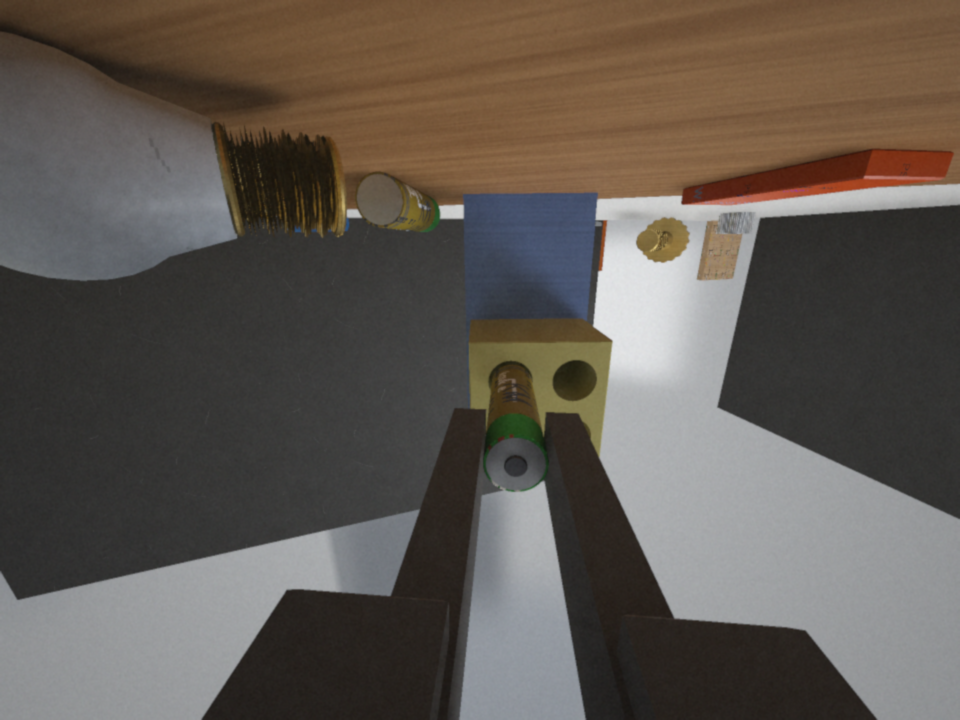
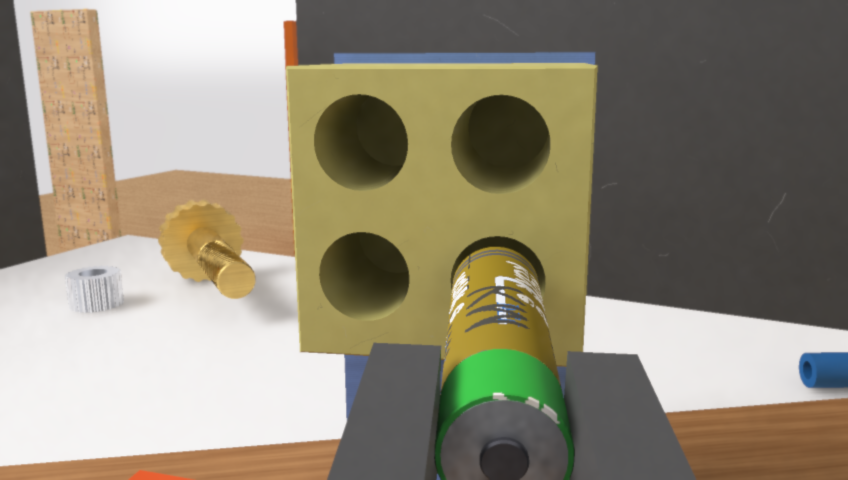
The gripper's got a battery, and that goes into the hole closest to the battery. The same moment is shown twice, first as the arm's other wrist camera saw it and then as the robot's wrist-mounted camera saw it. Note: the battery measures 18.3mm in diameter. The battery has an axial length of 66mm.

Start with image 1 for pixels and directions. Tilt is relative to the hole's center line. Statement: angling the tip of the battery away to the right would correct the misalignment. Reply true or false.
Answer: false

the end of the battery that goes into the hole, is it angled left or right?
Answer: right

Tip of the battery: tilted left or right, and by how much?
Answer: Right by 4°

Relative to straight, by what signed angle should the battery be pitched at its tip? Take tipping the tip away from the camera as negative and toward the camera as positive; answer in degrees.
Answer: +3°

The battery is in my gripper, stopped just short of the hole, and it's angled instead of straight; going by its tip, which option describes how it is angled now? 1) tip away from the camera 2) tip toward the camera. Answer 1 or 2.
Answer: 1

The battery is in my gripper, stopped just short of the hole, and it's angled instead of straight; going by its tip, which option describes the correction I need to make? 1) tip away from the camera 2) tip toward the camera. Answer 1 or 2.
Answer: 2
